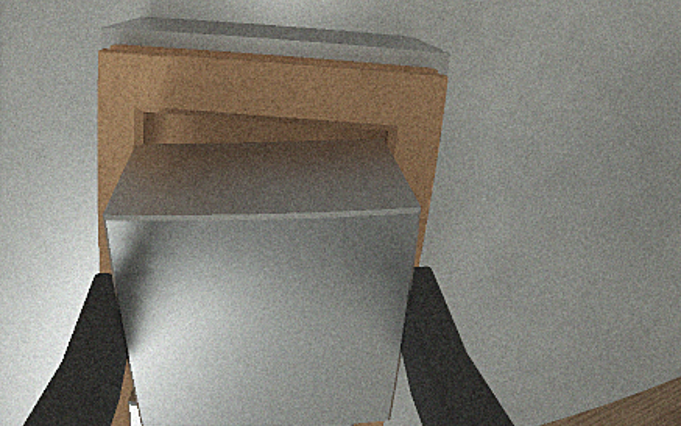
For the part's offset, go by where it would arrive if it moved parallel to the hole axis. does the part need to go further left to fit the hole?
yes
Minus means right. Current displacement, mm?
-1.6 mm
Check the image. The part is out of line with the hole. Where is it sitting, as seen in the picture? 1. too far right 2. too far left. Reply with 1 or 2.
1
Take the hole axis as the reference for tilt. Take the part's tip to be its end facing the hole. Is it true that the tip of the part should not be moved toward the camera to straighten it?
Yes
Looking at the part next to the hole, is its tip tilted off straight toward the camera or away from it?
Its tip is tilted off toward the camera.
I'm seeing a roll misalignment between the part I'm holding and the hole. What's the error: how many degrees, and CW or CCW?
5° CCW
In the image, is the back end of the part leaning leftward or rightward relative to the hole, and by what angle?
Rightward, 4°
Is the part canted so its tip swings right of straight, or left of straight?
Left
